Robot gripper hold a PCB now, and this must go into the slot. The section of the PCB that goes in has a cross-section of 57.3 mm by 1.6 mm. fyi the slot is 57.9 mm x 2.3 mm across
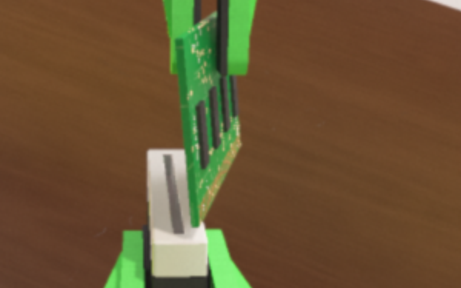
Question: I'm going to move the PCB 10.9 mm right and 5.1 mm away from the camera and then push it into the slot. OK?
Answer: Not yet. That move goes the wrong way. Swing the PCB's rear end 6° right, pivoting on its leading end. Turn it 15° counterclockwise, as seen from its rear end. Shift the PCB 10.9 mm left and 5.1 mm away from the camera. Then slide it straight in.
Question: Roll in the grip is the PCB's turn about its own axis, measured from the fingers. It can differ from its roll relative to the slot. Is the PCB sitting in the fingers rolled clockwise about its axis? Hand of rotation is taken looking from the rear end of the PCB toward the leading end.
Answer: yes
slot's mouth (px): [172, 187]
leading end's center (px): [219, 181]
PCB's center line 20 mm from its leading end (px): [212, 94]
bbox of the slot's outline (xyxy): [163, 154, 184, 233]
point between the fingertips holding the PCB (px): [208, 73]
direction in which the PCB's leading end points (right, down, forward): [0.09, 0.98, 0.17]
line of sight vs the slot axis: 72°
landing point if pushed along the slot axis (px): [219, 195]
